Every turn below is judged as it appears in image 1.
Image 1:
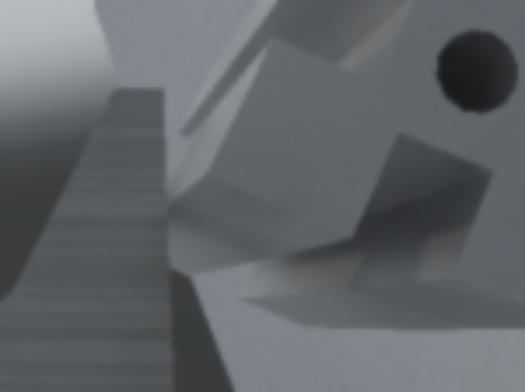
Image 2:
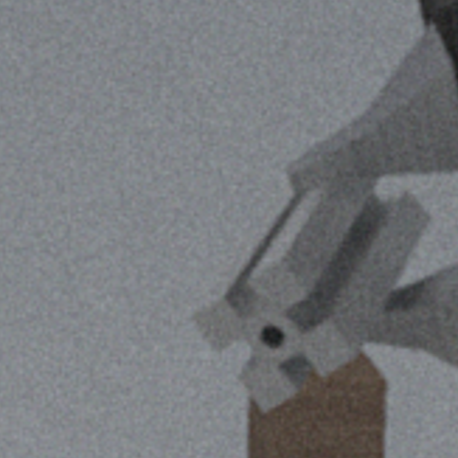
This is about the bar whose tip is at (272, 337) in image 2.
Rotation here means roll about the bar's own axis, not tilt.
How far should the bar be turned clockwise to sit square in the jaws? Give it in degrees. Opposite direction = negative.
-27
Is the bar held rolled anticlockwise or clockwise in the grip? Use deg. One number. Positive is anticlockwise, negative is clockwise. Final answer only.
-27
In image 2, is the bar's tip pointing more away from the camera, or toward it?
Toward
